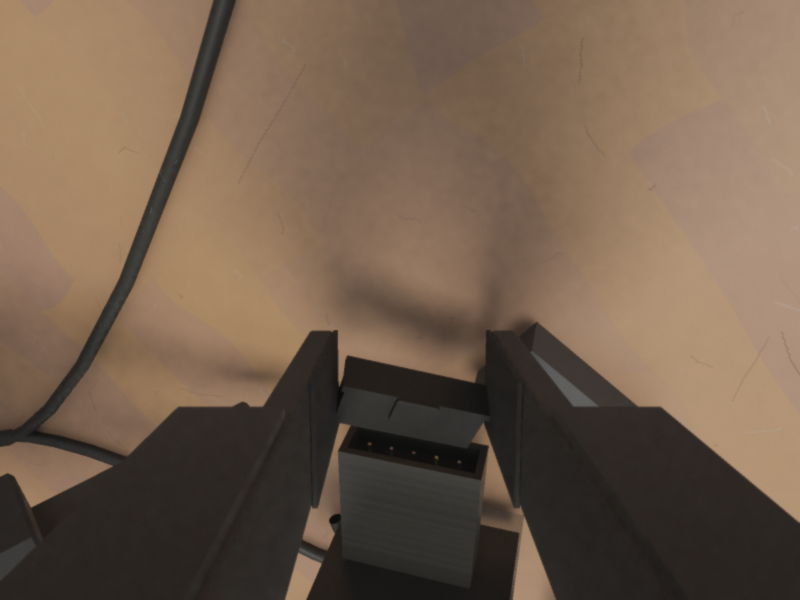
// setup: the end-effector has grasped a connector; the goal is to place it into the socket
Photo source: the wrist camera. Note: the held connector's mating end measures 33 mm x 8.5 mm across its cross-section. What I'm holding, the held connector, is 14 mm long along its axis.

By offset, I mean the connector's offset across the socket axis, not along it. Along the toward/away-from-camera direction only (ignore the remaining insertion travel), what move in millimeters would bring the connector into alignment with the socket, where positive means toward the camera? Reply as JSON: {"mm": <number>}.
{"mm": -5.1}

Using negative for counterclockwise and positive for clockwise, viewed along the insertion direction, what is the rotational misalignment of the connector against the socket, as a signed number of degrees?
-15°

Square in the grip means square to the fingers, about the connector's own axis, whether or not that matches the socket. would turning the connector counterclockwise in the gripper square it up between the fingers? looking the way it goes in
yes

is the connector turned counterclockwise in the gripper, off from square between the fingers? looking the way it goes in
no

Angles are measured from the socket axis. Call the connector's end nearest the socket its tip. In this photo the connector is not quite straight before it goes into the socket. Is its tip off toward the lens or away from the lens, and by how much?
Away from the lens, 13°

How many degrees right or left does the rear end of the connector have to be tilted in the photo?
16° left.

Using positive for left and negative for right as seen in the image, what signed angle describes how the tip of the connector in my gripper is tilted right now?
16°

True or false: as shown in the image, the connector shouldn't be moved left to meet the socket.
True

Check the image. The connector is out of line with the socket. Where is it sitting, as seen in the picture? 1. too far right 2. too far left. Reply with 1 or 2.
2
